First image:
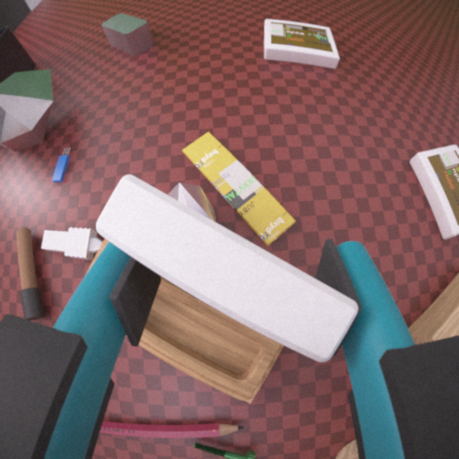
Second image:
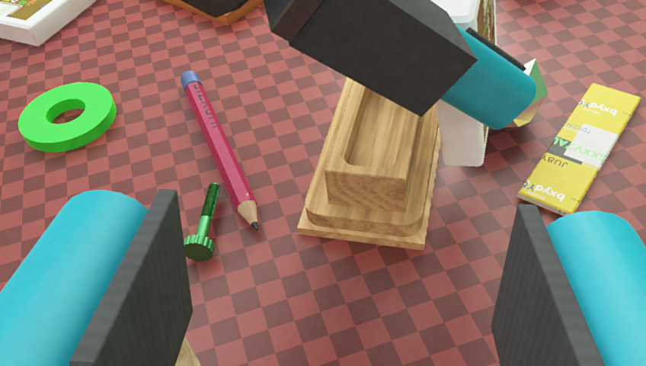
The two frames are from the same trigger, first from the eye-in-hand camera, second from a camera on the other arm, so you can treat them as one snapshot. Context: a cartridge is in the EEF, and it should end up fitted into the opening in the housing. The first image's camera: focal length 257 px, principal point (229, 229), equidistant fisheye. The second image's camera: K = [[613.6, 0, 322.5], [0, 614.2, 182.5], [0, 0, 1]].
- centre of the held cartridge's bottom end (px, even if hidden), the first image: (231, 263)
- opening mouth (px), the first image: (193, 334)
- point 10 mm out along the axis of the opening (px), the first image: (188, 338)
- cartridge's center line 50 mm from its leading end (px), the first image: (226, 267)
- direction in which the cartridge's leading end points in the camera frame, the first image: [0.03, 0.11, 0.99]
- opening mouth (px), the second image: (381, 111)
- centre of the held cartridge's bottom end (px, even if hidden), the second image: (472, 113)
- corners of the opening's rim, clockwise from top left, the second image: (371, 64), (415, 67), (393, 167), (341, 161)
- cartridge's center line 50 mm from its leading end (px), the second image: (463, 0)
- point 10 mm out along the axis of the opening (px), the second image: (380, 91)
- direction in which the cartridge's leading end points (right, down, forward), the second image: [0.23, 0.64, 0.73]
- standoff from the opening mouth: 2.9 mm
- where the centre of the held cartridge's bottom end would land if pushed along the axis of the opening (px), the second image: (471, 119)
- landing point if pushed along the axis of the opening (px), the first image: (231, 264)
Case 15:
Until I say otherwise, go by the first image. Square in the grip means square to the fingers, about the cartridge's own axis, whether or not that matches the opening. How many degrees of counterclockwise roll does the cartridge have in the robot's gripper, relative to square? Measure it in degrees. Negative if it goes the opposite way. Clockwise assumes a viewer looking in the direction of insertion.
-27
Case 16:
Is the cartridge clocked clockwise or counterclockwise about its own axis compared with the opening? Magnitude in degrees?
clockwise, 3°
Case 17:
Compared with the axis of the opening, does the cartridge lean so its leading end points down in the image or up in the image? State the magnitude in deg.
up, 9°
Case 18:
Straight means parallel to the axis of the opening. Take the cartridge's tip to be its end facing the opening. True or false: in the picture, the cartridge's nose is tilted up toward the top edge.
True
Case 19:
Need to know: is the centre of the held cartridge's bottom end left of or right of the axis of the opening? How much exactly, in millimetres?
right, 16.6 mm
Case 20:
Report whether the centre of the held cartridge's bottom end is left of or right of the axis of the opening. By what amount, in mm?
right, 16.6 mm
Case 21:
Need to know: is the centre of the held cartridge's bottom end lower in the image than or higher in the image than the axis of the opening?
higher
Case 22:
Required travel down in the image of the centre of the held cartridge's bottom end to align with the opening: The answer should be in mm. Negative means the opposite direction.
30.8
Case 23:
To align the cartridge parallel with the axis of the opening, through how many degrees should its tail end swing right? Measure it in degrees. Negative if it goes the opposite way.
0
